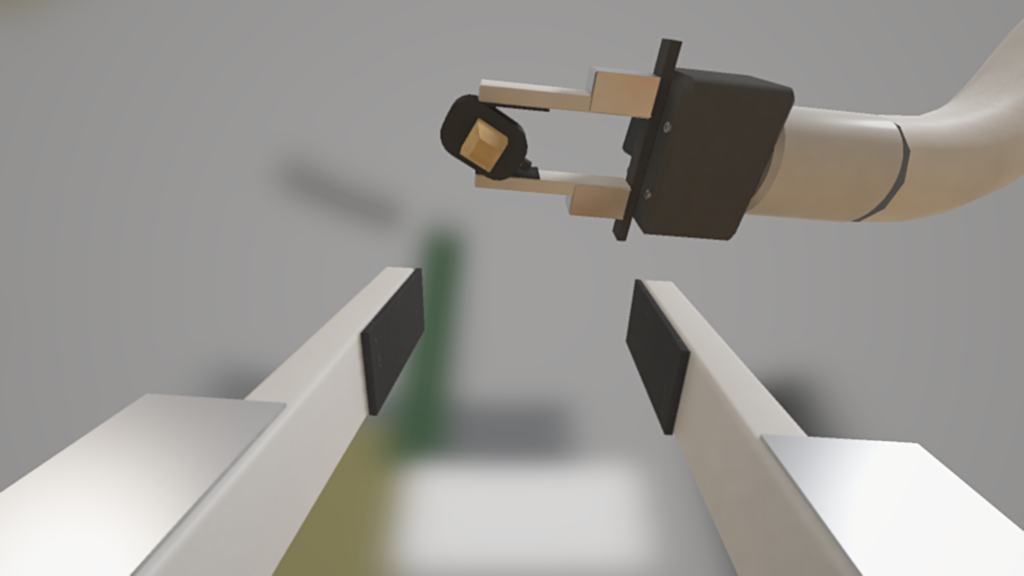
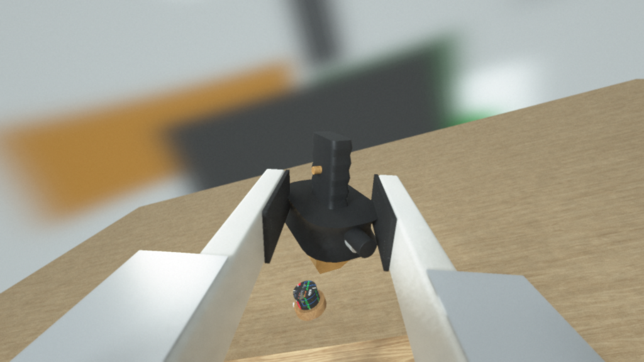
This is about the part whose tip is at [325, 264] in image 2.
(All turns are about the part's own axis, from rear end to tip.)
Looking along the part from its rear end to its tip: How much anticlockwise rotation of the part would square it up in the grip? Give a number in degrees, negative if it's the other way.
-28

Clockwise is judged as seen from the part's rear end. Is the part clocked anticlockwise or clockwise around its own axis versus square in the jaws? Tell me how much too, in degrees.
anticlockwise, 28°

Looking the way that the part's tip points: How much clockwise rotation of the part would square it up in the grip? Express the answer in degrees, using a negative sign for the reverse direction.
+28

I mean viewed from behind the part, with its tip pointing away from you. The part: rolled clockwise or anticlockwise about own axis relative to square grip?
anticlockwise
